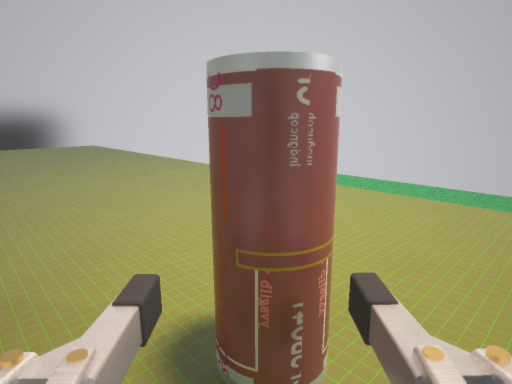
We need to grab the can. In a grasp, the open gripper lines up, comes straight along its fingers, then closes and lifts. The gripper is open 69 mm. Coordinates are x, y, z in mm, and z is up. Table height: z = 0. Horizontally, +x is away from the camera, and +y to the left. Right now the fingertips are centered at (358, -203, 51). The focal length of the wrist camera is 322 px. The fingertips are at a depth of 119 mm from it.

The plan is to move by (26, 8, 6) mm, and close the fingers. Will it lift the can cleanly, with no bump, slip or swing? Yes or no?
No

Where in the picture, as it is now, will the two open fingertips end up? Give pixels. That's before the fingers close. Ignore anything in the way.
(160, 250) and (315, 249)

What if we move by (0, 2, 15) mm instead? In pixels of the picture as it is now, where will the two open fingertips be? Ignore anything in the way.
(152, 256) and (345, 255)

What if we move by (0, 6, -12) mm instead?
(147, 322) and (331, 321)
